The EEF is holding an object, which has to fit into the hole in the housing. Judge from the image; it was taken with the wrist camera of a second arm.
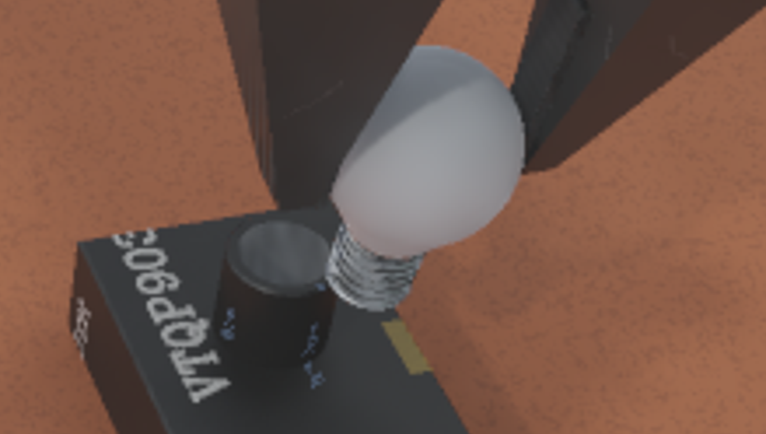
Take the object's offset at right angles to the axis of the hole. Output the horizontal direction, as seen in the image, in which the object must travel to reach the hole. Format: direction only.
left
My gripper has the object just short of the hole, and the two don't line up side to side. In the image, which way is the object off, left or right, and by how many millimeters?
Right, 12 mm
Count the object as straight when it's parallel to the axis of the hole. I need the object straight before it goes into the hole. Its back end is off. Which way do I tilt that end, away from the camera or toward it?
Away from the camera.
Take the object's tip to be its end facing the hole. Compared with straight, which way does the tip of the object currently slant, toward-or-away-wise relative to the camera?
Away from the camera
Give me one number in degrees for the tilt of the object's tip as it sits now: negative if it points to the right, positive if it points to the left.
+6°
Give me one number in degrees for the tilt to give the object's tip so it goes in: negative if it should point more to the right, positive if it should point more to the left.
-6°
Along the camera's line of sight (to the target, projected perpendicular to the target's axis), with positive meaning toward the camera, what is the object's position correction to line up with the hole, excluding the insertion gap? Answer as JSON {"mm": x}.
{"mm": -5}
